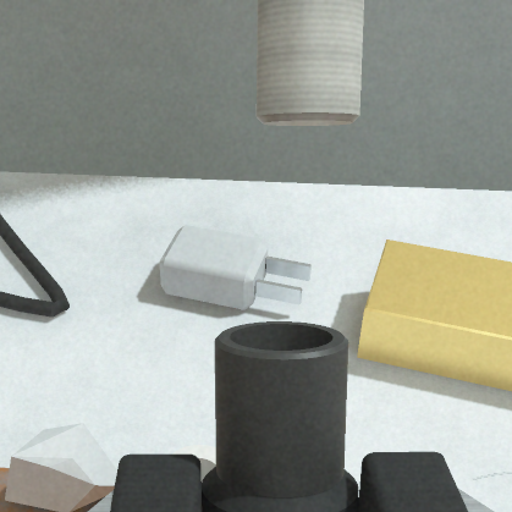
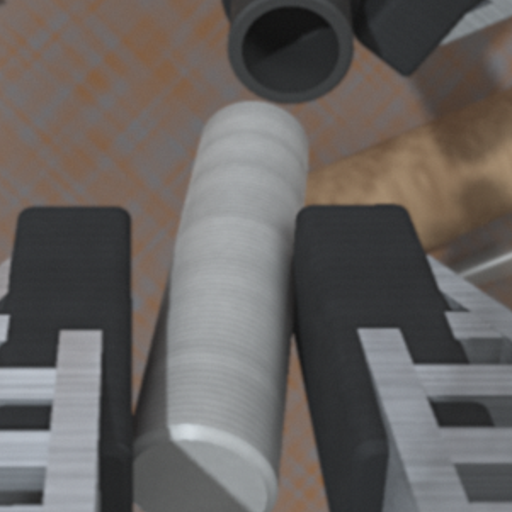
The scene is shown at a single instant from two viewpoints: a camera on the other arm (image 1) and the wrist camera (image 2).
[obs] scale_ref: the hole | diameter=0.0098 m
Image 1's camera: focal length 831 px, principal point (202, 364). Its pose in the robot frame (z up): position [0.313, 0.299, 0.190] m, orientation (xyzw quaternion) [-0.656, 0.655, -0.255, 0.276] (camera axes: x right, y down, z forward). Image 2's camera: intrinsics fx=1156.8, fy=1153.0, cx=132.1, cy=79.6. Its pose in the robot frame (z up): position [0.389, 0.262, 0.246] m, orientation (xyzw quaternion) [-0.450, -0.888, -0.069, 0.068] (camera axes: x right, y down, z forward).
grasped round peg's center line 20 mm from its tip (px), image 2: (229, 294)
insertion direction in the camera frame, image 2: [0.12, -0.44, 0.89]
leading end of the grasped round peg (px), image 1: (307, 123)

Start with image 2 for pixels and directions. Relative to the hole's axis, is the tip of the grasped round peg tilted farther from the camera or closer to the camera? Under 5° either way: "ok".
ok
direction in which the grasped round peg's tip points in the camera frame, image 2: [0.18, -0.49, 0.85]
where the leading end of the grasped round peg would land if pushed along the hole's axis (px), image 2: (260, 49)

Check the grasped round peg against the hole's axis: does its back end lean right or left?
left

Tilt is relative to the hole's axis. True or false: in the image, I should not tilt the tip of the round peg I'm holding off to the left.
False
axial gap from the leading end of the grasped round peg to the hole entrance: 19.4 mm
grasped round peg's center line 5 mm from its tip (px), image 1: (308, 65)

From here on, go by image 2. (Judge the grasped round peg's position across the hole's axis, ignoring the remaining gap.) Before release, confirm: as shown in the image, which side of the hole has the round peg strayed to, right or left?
Left

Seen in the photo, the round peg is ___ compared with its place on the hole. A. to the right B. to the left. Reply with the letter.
B
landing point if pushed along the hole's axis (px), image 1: (303, 331)
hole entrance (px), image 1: (281, 336)
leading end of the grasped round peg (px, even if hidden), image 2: (254, 144)
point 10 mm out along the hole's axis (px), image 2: (289, 95)

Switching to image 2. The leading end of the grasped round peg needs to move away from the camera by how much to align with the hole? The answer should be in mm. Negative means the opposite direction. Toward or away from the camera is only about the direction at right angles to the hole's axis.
0.0
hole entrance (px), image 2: (290, 50)

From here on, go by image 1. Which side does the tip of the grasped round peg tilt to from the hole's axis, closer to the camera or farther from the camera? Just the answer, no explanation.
closer
